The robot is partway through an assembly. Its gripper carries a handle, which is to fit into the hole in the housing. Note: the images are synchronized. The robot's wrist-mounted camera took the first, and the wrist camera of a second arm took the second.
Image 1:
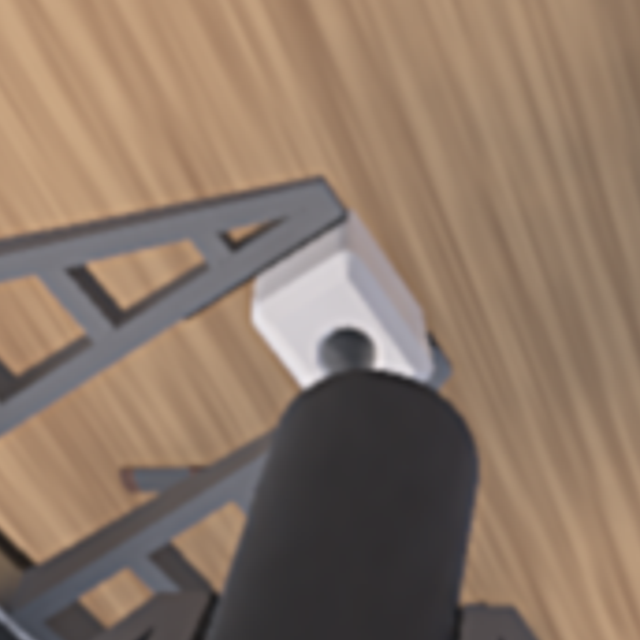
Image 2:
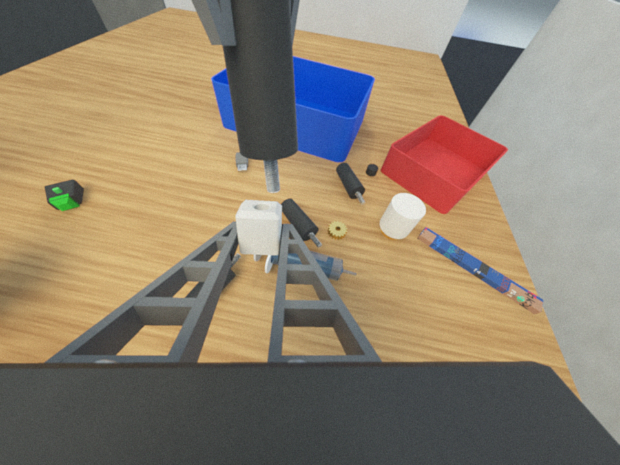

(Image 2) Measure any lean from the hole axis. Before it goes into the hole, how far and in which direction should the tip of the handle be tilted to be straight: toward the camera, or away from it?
7° toward the camera

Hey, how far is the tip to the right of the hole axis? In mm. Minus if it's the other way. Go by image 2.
5.4

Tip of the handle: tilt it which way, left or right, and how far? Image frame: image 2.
5° to the left

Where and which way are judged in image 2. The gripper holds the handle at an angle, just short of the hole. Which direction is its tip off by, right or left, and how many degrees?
Right, 5 degrees

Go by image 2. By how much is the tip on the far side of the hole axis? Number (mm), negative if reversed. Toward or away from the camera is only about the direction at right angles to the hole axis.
1.7

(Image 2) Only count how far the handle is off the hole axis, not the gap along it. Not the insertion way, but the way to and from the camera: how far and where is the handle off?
1.7 mm too far from the camera

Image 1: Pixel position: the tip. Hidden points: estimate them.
(392, 400)

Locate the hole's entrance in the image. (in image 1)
(349, 355)

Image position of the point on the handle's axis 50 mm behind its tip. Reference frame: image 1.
(339, 621)

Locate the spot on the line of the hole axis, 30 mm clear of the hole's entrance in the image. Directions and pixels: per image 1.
(357, 460)

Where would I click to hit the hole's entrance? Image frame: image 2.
(261, 206)

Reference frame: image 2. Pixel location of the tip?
(273, 189)

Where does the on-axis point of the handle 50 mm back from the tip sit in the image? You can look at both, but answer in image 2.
(257, 42)

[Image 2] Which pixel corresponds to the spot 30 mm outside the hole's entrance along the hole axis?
(259, 135)

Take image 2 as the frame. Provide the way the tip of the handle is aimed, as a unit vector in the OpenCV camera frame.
[-0.01, 0.76, 0.65]

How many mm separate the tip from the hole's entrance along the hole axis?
7.2 mm

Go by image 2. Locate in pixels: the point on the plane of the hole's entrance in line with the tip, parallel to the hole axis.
(273, 204)

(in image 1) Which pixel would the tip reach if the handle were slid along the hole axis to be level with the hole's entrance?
(389, 378)
